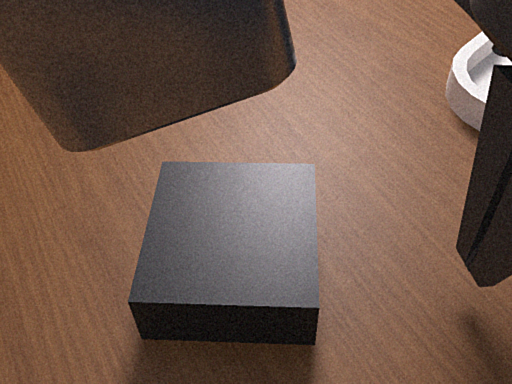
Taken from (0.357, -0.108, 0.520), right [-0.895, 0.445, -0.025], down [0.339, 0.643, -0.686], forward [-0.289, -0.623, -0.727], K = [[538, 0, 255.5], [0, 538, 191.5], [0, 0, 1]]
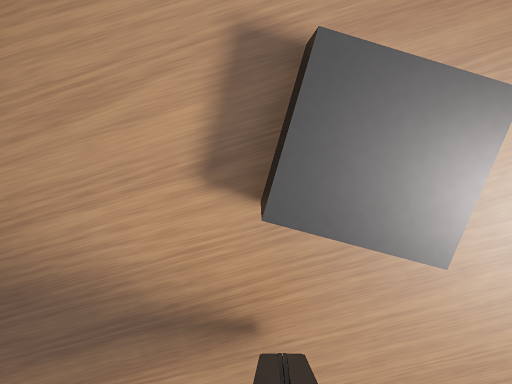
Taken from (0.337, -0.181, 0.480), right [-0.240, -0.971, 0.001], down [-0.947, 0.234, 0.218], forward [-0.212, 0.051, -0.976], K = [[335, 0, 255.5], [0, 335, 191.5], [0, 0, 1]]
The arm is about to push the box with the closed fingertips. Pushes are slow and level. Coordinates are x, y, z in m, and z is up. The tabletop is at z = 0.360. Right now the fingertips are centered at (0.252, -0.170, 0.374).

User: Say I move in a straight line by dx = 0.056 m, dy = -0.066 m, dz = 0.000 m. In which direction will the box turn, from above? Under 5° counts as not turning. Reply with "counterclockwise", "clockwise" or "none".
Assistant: counterclockwise

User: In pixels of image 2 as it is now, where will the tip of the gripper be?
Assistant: (443, 165)

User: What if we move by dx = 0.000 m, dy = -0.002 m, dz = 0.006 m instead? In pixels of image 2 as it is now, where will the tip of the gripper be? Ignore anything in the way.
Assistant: (289, 367)

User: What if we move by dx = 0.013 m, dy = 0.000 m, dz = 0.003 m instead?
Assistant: (274, 332)
